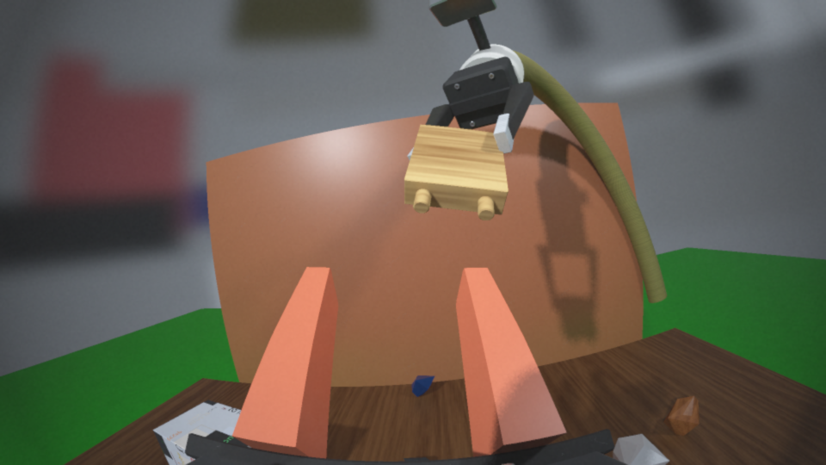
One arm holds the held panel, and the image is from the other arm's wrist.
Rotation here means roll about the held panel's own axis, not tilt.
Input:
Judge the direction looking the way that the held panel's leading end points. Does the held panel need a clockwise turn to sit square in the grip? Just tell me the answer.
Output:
yes

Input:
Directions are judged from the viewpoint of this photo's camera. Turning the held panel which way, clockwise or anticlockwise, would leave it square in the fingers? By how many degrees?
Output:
anticlockwise, 28°

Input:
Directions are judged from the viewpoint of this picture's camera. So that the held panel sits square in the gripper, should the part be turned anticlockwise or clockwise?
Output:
anticlockwise
